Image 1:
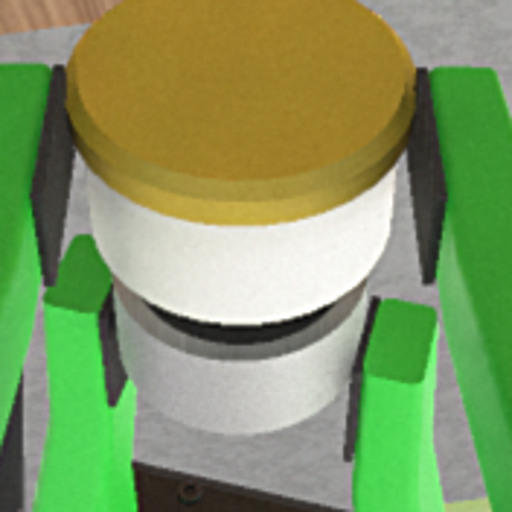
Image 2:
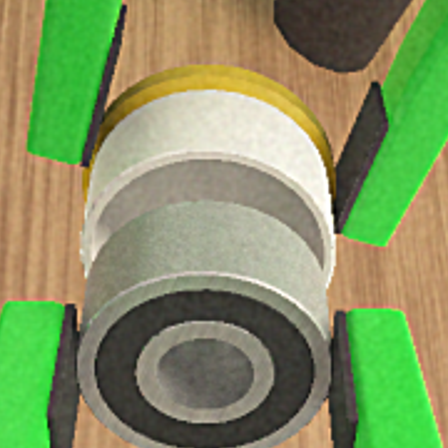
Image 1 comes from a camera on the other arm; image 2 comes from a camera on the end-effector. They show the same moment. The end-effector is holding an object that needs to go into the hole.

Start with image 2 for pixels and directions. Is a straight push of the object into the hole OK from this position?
Yes. It's lined up and straight, so push it straight in.
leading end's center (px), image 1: (241,257)
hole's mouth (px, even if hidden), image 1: (242,208)
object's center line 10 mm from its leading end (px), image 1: (241,305)
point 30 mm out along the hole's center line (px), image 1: (241,352)
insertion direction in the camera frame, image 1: [0.05, -0.74, -0.67]
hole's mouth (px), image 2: (208,259)
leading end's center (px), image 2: (206,300)
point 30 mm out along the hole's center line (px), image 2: (205,396)
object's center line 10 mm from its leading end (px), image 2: (205,346)
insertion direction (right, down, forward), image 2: [-0.05, -0.67, 0.74]
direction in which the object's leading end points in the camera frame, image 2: [-0.05, -0.67, 0.74]
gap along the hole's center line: 9.8 mm
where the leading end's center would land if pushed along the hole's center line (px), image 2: (207,260)
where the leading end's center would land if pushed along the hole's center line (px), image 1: (241,206)
